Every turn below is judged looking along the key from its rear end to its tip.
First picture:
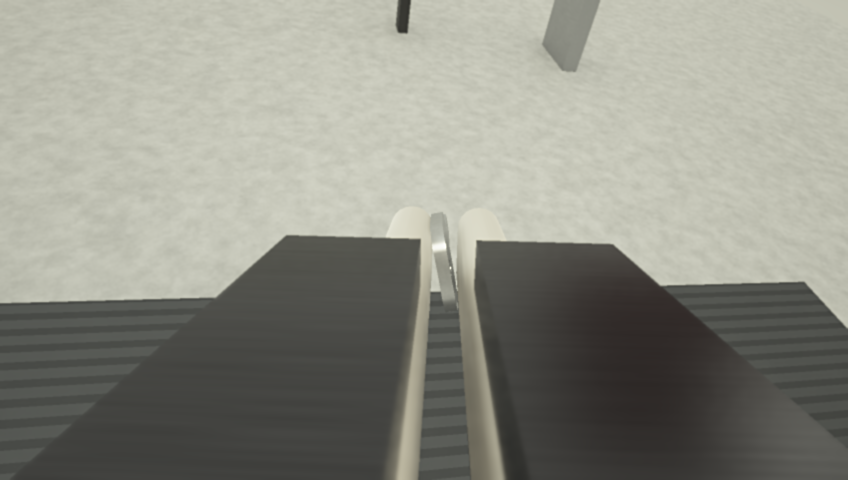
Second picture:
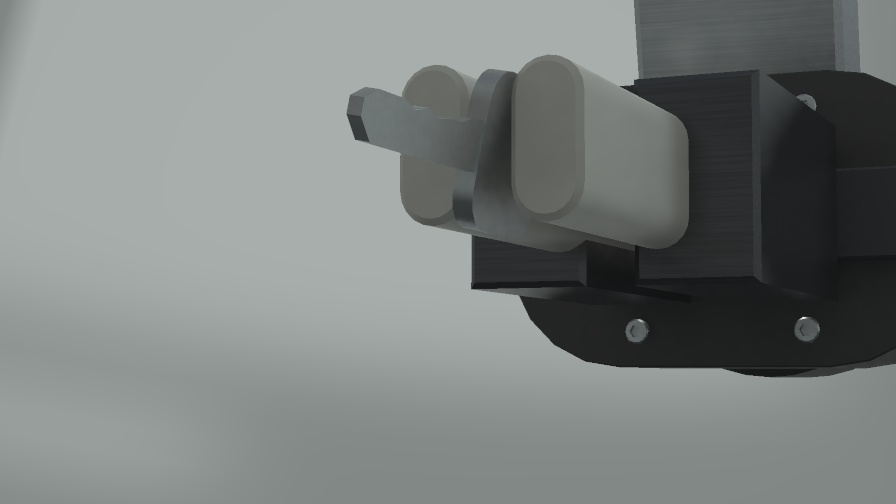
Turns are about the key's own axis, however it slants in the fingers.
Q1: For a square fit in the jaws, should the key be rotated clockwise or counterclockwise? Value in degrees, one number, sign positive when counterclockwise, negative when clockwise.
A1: -12
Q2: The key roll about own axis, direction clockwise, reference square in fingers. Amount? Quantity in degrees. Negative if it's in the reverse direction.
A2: -12
